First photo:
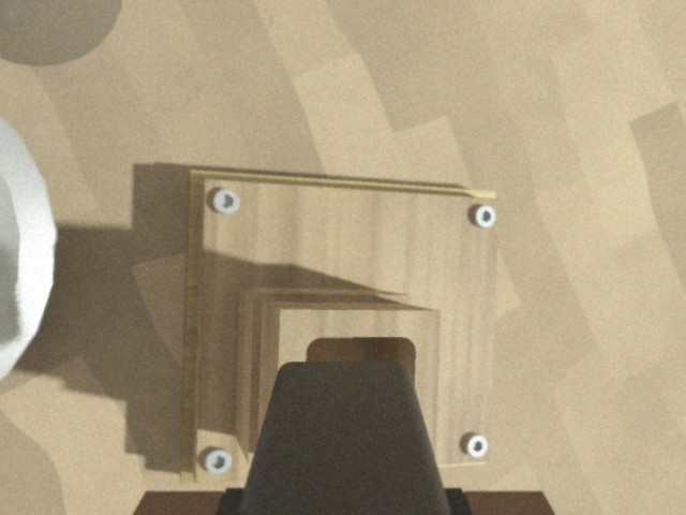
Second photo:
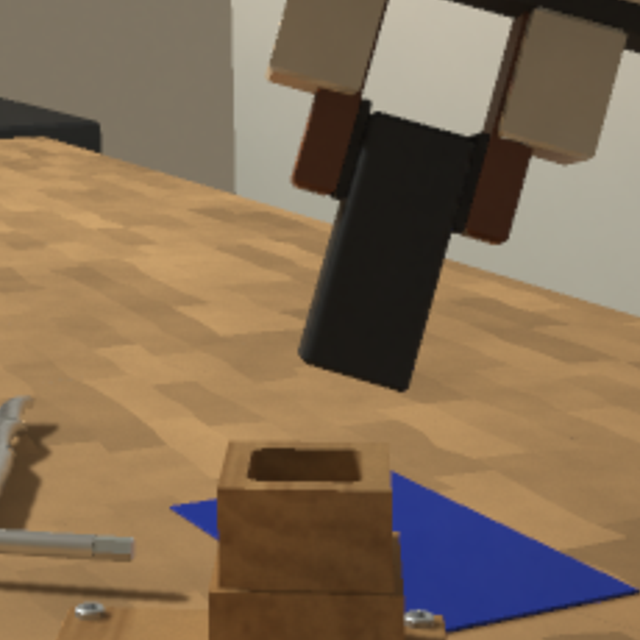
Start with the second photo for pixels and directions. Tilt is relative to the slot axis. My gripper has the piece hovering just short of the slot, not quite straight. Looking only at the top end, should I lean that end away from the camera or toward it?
Toward the camera.
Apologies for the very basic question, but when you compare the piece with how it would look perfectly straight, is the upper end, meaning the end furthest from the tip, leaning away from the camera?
Yes
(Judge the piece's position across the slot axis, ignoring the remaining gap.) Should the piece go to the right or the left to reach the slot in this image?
The left
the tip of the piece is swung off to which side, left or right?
left
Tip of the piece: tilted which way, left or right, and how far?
17° to the left
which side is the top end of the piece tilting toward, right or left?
right
